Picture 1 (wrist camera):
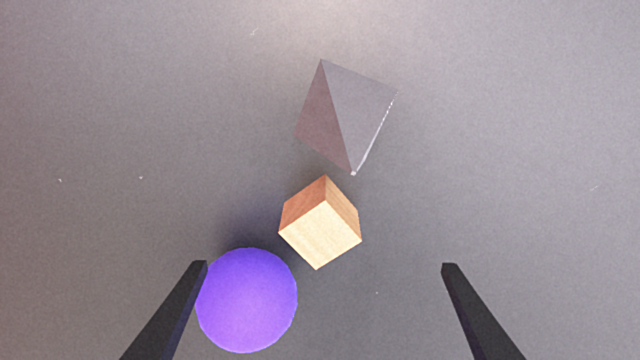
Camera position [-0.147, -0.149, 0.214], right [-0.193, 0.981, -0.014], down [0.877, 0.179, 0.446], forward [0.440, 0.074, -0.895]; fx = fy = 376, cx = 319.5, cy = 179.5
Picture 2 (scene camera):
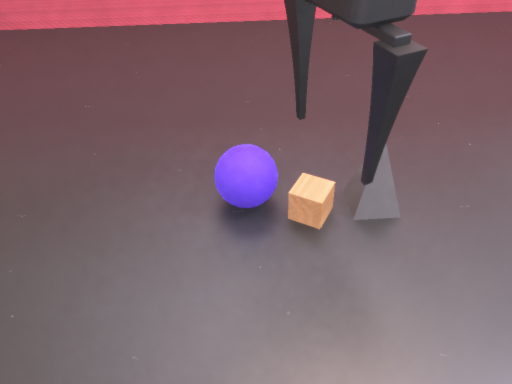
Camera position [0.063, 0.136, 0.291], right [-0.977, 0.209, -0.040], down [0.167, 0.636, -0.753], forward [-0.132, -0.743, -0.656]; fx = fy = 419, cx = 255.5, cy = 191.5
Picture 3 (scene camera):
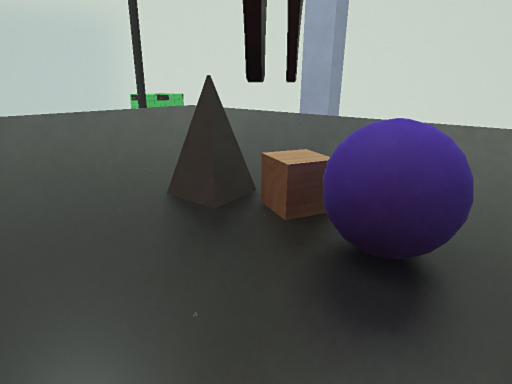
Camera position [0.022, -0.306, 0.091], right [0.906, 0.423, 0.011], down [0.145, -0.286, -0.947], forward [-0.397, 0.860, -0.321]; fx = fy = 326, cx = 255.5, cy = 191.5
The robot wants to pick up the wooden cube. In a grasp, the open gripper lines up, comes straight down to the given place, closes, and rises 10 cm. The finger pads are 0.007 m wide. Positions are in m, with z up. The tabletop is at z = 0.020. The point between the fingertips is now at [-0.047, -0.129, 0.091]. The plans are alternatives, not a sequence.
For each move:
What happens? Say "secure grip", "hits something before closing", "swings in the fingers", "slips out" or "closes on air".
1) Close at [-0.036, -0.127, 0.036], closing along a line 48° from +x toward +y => secure grip
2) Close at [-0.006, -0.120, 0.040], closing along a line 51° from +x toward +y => slips out
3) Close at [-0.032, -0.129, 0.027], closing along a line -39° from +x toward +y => hits something before closing
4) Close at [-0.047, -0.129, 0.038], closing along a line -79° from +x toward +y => slips out
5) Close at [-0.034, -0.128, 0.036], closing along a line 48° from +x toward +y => secure grip
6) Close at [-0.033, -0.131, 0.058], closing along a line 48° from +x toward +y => closes on air
